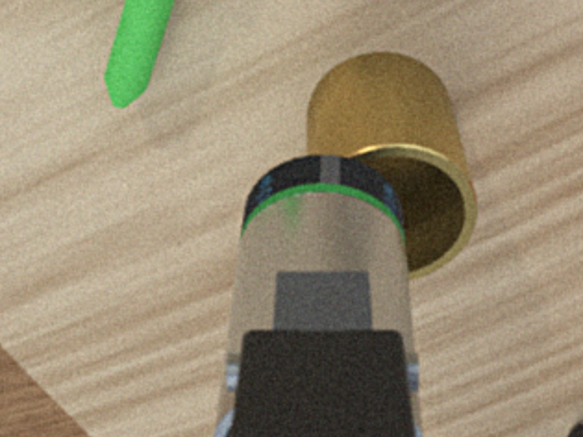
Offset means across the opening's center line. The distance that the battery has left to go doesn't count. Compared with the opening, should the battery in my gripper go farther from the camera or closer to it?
It should go farther from the camera.
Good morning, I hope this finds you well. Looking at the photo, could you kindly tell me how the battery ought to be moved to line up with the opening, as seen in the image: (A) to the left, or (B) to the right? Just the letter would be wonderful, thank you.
B
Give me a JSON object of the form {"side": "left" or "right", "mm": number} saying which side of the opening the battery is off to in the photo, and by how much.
{"side": "left", "mm": 14.9}
